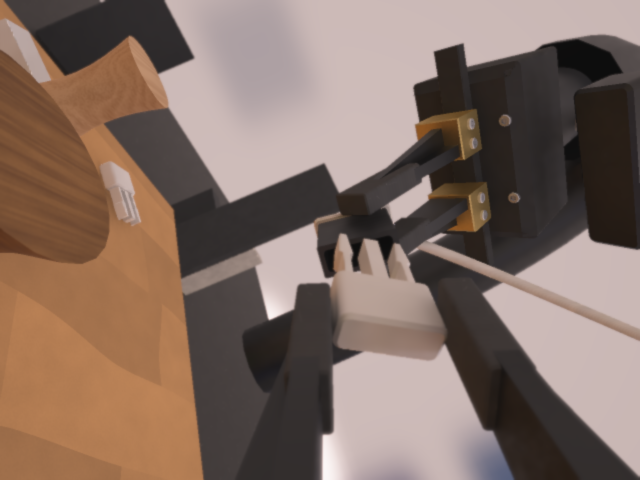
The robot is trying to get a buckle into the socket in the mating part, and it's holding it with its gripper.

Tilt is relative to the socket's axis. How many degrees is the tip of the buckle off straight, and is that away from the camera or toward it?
8.2°, toward the camera
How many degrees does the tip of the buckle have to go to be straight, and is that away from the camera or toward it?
8.2°, away from the camera
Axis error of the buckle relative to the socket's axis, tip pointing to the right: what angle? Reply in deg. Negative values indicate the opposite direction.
-0.6
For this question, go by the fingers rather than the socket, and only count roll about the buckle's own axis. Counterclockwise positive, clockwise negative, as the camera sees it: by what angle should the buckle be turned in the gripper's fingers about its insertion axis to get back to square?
15.1°
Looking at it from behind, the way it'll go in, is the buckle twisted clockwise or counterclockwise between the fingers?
clockwise
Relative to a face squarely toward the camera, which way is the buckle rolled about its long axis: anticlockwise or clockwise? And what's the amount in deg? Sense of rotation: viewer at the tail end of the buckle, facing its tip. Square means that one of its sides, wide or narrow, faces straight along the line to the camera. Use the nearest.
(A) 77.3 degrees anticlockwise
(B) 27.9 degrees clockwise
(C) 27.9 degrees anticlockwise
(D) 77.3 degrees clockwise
B
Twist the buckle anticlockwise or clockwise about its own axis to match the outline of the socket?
anticlockwise
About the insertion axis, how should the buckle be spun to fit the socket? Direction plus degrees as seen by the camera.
CCW 27.0°
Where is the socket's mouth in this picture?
(359, 254)
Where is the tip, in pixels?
(367, 248)
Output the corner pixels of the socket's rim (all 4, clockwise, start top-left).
(322, 251), (391, 234), (396, 257), (328, 273)
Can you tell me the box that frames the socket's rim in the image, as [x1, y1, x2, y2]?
[322, 234, 396, 273]
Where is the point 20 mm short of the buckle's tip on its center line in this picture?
(377, 286)
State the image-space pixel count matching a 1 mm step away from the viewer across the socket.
3.0
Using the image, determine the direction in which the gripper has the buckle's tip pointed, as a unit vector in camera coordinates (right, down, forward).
[-0.03, -0.46, 0.88]
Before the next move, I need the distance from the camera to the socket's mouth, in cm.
13.3 cm
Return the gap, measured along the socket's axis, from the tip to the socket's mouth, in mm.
1.7
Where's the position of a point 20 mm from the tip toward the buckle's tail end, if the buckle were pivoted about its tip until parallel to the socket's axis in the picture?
(374, 276)
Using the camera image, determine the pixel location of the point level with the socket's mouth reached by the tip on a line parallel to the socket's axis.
(366, 246)
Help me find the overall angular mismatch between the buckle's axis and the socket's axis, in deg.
8.3
